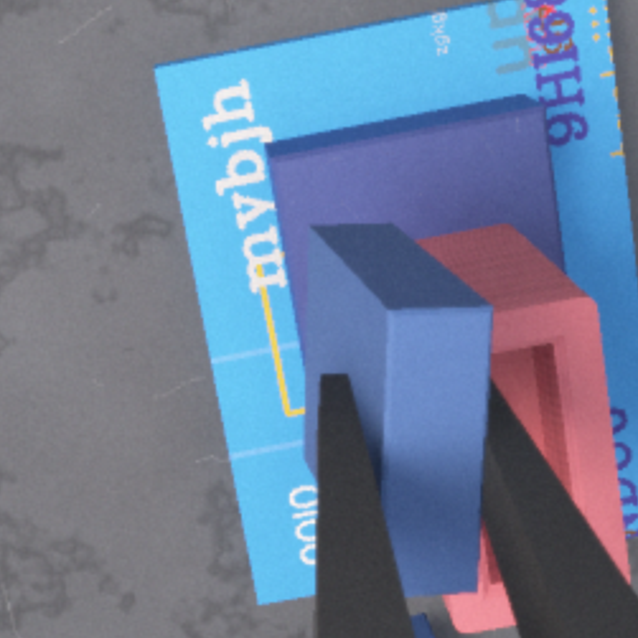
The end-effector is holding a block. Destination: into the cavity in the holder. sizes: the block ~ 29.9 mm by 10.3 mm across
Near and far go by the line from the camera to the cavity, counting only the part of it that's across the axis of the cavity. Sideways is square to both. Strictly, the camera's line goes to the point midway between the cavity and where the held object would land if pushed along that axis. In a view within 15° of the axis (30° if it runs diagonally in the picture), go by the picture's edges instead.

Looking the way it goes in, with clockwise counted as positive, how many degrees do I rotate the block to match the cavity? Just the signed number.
-10.9
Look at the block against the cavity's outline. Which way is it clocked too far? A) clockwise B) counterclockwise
A
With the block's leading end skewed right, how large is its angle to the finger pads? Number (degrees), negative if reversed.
-6.4
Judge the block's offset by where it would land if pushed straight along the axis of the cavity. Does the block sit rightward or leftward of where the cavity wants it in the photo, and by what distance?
Leftward, 11.4 mm
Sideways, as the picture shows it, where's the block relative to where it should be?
Too far left
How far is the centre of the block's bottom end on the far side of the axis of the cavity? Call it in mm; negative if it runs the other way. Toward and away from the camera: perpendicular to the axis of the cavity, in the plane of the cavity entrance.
-27.4
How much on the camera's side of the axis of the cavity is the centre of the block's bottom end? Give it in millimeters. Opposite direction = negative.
27.4
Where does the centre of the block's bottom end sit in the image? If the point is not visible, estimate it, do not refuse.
[346, 341]
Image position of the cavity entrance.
[523, 470]
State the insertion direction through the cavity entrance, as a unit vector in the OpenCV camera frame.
[-0.02, -0.24, 0.97]
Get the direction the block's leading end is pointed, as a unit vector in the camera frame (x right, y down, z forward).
[-0.11, -0.22, 0.97]
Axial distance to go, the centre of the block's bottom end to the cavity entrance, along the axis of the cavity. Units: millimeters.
1.8 mm
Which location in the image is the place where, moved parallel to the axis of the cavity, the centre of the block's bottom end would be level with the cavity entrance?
[344, 336]
